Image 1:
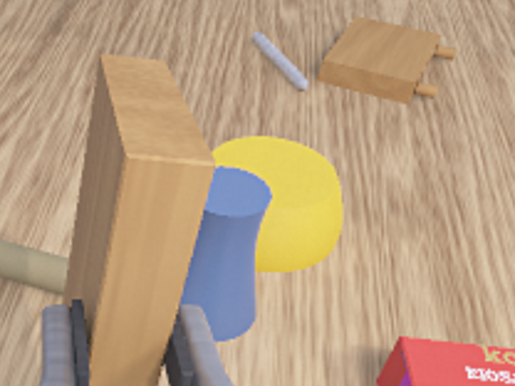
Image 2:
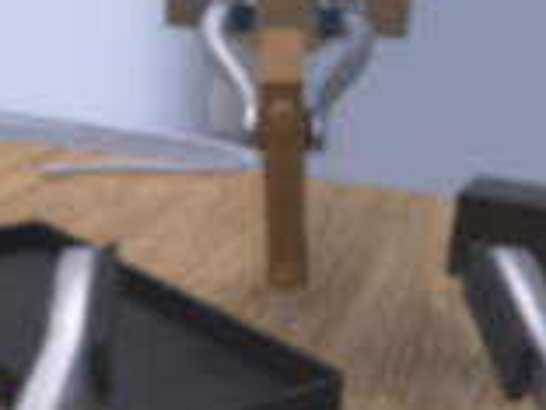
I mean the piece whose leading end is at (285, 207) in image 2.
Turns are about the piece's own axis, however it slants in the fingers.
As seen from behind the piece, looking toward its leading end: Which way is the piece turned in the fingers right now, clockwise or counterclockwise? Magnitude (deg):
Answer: 6° clockwise

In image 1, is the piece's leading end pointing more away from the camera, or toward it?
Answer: away
